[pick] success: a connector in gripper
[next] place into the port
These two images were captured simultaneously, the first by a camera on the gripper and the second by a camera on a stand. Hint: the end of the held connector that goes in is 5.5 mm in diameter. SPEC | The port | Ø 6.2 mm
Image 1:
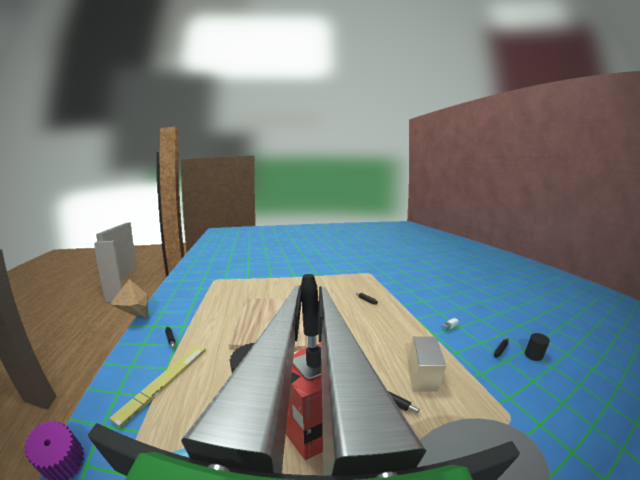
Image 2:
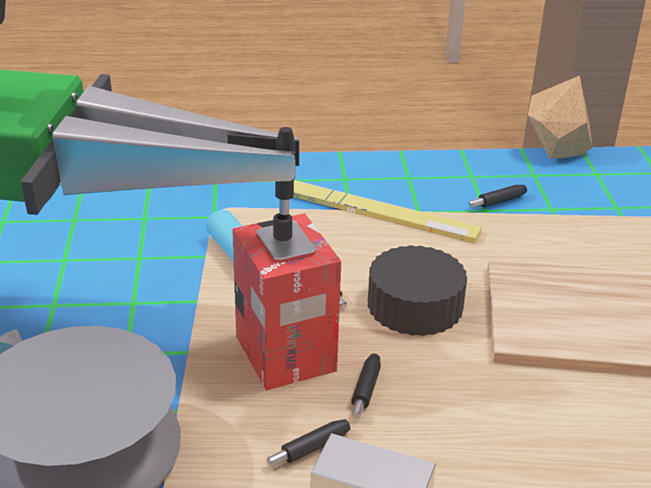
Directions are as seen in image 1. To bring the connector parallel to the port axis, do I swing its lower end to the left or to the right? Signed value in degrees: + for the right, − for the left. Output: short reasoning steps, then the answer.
Lower end at (312, 346)
30 mm back along its center line: (310, 305)
If it were straight, that would be at (312, 305)
The difference has a component of 2.3 px to the left
At about 1.67 px/mm, that's 2.3 / 1.67 = 1.4 mm
Its top leans asin(1.4 / 30) = 3° that way, so its lower end points to the right
So: -3
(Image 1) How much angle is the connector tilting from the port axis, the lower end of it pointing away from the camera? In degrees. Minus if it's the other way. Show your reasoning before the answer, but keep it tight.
If it were straight, the connector would be seen about 54° from end-on
It's seen about 55° from end-on
Its top leans 55 - 54 = 1° further from the camera, so its lower end points nearer to the camera
So: -1
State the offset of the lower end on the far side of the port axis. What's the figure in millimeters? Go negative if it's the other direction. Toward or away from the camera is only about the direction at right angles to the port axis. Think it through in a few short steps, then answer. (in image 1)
Image 1: lower end at (312, 346), port at (314, 349)
Image 2: lower end at (284, 213), port at (282, 217)
Let g be the gap along the axis, d the offset away from image 1's camera, and s the offset to the right in image 1
s ≈ -1.0 mm
In image 1 it looks 1.8 mm out along the axis: 0.81 g + 0.59 d = 1.8
In image 2 it looks 0.7 mm across the axis (right is positive): 0.98 d - 0.18 s = 0.7
Solving: g = 1.8 mm, d = 0.5 mm
So: +0.5
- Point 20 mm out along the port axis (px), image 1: (314, 323)
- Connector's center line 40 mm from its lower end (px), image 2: (285, 146)
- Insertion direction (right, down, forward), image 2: [-0.02, 0.83, 0.56]
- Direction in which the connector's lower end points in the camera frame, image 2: [-0.04, 0.85, 0.52]
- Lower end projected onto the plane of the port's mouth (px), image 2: (284, 216)
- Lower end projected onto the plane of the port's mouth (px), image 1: (312, 348)
